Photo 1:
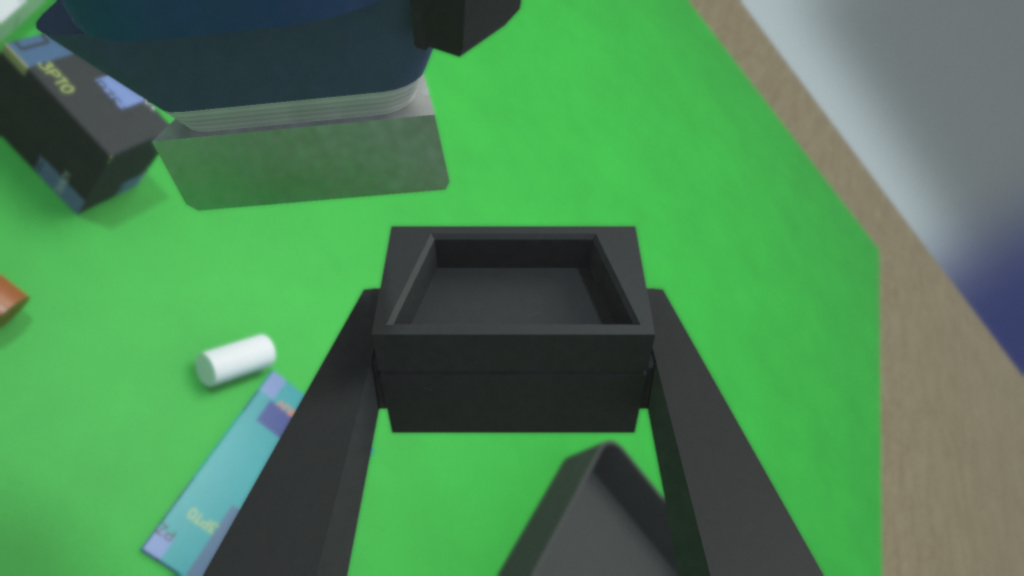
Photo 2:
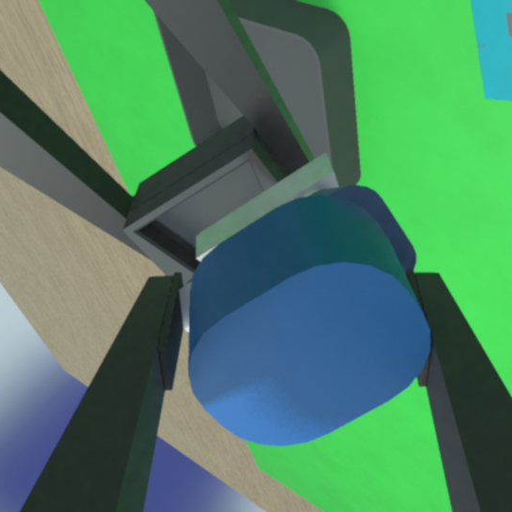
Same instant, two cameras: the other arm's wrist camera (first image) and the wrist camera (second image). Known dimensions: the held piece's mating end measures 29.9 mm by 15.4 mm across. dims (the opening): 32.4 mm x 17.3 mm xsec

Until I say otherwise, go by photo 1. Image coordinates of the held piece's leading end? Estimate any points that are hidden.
[332, 162]
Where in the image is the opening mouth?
[513, 276]
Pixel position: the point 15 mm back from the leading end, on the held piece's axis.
[290, 43]
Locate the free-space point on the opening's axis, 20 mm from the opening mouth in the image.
[513, 160]
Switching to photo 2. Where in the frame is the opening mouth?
[214, 225]
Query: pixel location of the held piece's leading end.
[281, 221]
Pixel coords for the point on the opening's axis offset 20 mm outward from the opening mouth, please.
[206, 275]
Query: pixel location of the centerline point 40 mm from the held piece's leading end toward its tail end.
[307, 347]
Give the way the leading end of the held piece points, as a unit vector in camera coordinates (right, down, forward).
[-0.11, -0.53, 0.84]
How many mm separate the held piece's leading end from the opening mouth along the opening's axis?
22.0 mm
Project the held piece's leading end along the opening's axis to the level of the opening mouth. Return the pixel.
[281, 169]
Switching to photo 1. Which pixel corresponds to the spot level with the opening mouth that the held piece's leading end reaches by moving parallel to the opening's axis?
[360, 292]
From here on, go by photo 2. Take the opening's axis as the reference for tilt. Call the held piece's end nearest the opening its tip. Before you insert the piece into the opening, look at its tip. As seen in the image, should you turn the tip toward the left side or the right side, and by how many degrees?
The right side, 6 degrees
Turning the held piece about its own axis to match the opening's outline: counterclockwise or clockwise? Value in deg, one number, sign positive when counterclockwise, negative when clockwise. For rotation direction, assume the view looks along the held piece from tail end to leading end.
+1
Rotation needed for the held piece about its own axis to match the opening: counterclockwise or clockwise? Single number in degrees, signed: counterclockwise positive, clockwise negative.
+1
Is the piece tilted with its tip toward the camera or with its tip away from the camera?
It's tilted 4° with its tip away from the camera.
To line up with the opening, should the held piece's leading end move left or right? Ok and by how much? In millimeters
left, 14.2 mm
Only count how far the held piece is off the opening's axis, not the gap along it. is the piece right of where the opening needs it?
yes
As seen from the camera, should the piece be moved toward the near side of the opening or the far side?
far
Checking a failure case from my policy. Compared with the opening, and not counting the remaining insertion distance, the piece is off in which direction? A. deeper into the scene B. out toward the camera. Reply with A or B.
B
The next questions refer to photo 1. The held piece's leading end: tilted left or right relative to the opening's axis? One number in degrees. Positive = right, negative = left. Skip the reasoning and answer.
+7
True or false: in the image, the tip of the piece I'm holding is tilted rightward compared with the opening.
True
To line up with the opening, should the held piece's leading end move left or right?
right
